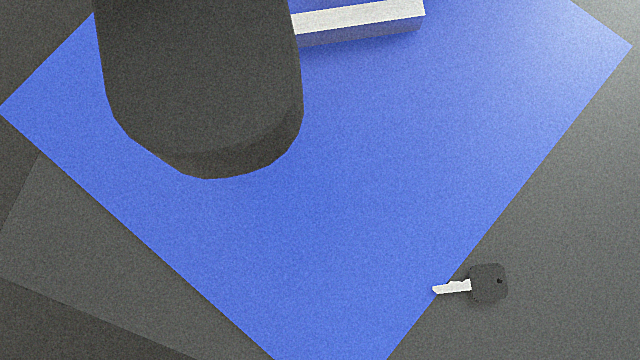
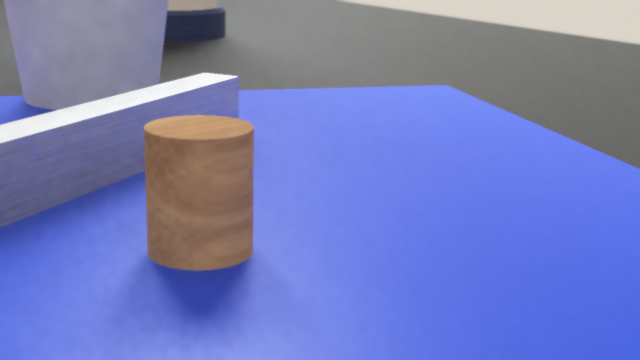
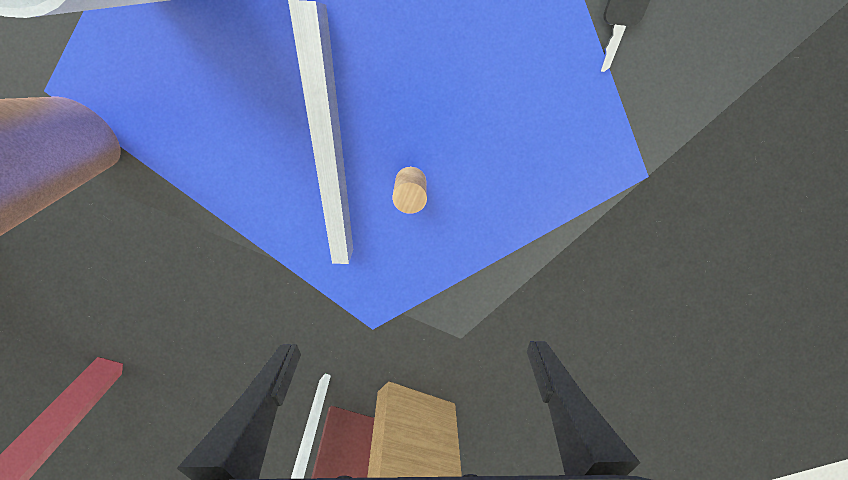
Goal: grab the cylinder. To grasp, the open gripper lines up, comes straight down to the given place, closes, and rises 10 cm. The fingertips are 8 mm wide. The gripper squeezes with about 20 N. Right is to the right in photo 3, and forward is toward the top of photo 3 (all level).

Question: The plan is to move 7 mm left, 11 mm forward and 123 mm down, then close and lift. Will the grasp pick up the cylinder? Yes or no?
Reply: No
